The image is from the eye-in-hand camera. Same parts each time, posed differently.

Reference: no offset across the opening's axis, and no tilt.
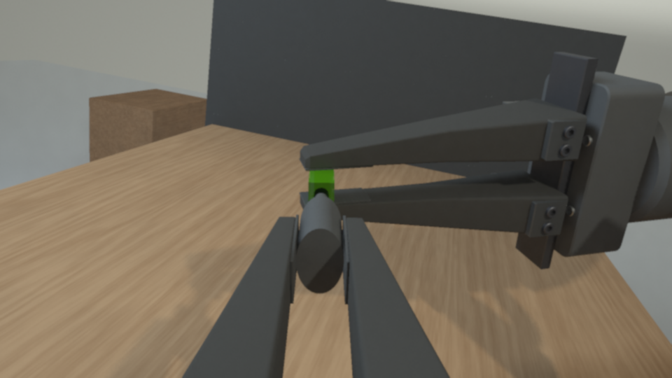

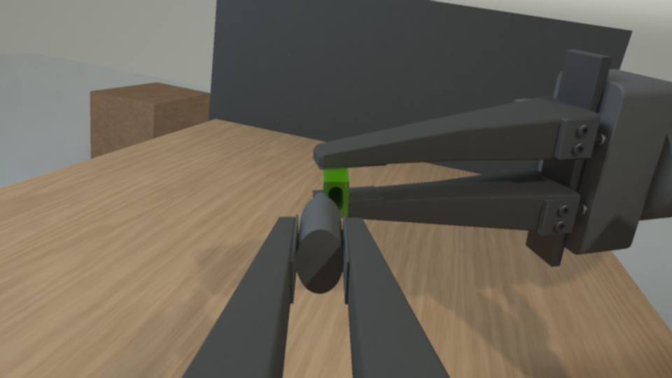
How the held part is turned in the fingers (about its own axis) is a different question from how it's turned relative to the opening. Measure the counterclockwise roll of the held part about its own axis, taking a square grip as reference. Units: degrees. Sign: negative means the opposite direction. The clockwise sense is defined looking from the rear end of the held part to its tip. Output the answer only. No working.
0
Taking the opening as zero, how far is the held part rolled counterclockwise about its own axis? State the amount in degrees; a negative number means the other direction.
0
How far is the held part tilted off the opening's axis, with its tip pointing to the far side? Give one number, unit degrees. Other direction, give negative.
0
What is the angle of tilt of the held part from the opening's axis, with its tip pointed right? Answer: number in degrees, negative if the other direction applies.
0
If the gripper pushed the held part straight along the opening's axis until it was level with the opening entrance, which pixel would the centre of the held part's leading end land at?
[321, 199]

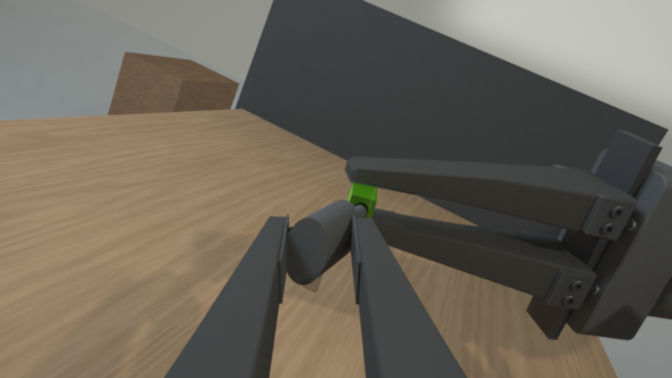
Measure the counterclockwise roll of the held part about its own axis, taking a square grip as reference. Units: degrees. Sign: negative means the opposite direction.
-15
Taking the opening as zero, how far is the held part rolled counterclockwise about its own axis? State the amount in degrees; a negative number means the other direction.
0
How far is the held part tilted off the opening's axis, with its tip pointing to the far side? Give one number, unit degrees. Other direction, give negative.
6
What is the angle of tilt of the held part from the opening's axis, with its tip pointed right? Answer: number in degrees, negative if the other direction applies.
22
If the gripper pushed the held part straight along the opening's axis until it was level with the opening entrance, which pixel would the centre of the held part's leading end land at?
[358, 215]

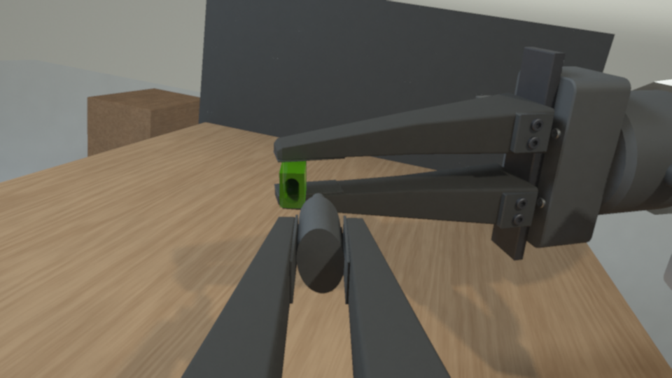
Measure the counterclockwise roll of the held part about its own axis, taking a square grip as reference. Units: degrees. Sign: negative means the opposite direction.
7
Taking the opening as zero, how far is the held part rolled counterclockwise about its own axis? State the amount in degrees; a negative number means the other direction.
7
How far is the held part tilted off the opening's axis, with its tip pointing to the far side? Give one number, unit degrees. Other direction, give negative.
0
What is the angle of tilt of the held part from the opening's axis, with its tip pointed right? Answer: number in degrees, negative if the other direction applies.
-1
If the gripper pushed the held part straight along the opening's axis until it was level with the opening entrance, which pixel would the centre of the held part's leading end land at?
[319, 194]

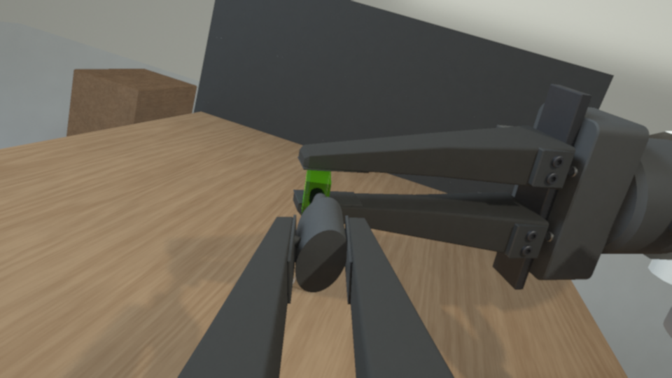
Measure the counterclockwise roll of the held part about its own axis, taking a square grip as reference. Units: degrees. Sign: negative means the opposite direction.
-21
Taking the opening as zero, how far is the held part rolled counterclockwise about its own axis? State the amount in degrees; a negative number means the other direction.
-14
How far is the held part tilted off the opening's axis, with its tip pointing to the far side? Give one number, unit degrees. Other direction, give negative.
0
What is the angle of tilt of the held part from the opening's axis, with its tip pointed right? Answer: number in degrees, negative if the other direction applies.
-2
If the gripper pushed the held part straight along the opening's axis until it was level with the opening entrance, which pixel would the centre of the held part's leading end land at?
[318, 196]
